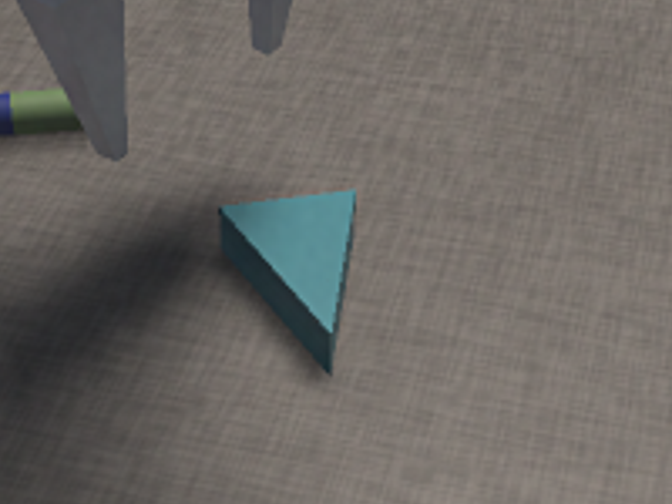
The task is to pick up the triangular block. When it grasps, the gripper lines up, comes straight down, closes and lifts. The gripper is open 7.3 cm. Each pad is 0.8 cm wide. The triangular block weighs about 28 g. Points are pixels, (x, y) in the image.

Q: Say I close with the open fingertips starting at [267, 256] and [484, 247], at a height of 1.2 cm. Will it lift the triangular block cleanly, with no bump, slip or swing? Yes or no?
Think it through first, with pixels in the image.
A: Way in: a finger hits the triangular block at [253, 246].
Answer: No
